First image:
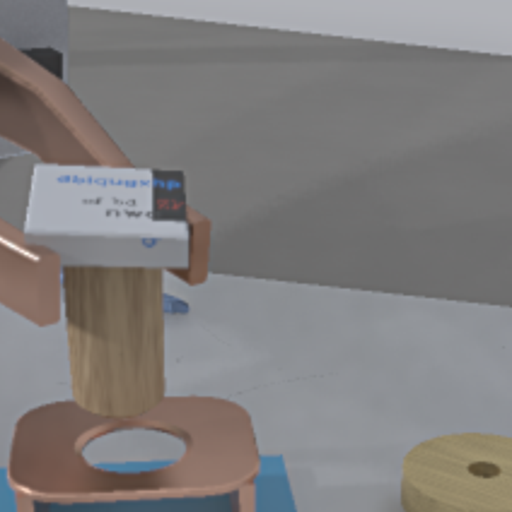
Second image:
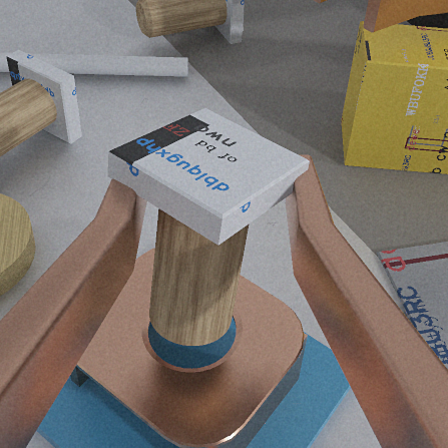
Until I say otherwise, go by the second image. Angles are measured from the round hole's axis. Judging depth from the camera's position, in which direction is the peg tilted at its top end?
Away from the camera's position
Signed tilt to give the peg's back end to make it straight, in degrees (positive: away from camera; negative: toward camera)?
-9°
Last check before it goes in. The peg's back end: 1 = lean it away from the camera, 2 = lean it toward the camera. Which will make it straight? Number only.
2
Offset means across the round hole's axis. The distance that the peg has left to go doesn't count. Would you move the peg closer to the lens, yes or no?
No
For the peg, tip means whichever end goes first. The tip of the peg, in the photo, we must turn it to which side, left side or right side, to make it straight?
right
